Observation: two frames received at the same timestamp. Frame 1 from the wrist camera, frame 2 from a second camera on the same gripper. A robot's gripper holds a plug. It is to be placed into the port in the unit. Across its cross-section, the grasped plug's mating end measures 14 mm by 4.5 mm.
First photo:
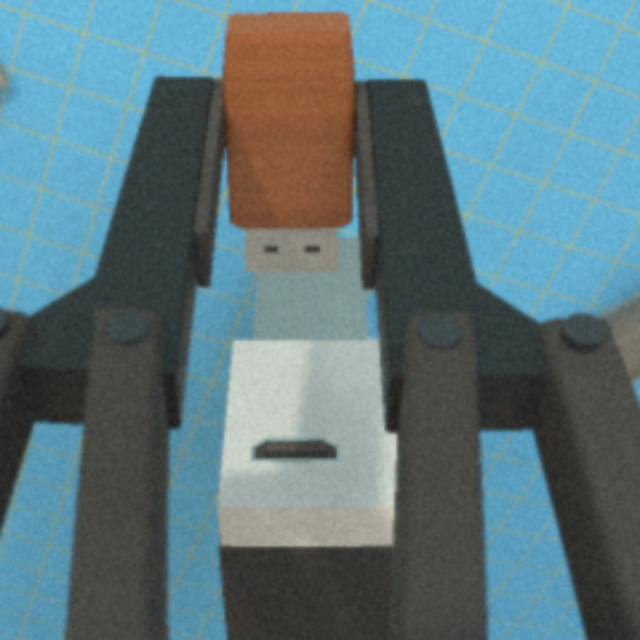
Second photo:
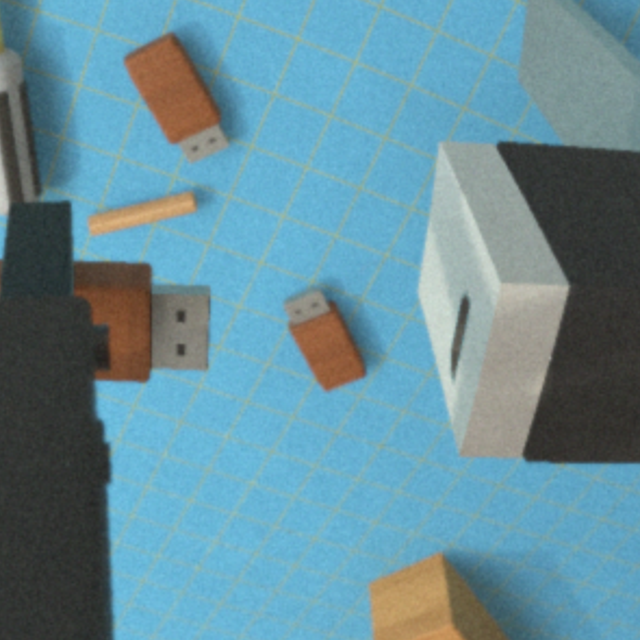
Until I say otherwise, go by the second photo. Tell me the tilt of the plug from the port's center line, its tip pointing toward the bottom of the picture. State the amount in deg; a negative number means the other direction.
0
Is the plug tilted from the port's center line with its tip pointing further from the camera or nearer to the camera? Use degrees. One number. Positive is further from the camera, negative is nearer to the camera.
0
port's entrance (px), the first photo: [295, 449]
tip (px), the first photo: [292, 264]
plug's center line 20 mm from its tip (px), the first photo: [290, 149]
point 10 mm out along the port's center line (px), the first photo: [294, 407]
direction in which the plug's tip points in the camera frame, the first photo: [0.01, 0.91, 0.42]
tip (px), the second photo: [209, 325]
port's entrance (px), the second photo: [459, 334]
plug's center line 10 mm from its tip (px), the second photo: [144, 323]
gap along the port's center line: 39 mm
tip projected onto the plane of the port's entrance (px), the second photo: [459, 335]
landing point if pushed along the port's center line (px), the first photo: [294, 449]
